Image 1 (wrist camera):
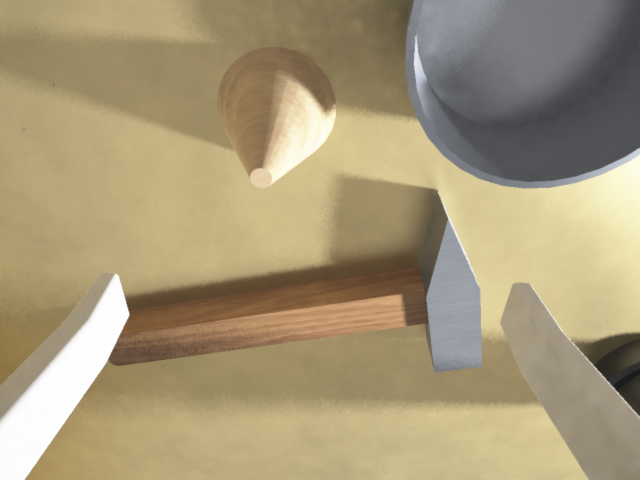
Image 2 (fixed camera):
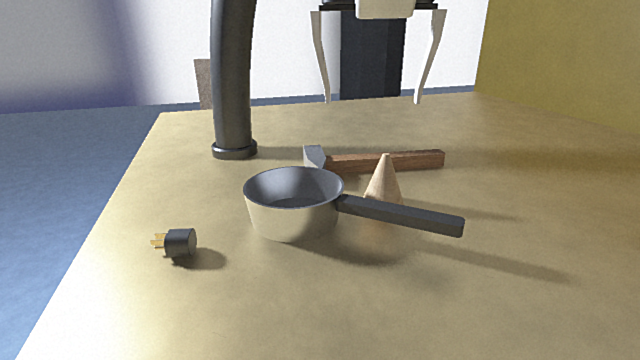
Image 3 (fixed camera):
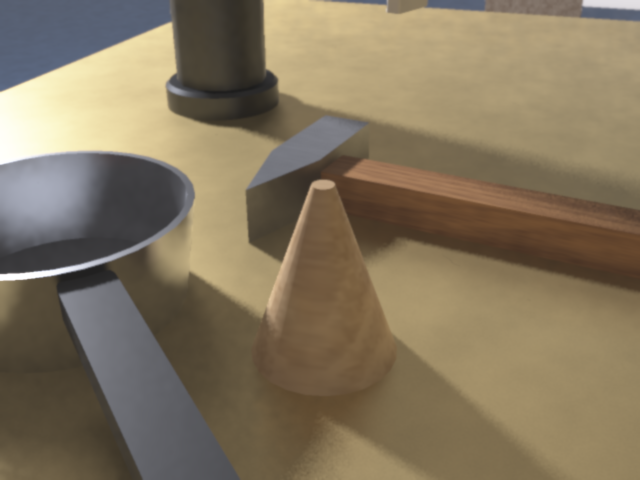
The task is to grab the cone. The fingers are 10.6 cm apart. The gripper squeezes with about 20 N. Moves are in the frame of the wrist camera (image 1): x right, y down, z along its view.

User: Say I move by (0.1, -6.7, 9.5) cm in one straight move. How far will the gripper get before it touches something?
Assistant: About 9.5 cm

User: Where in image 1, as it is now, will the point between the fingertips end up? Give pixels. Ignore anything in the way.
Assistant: (319, 132)
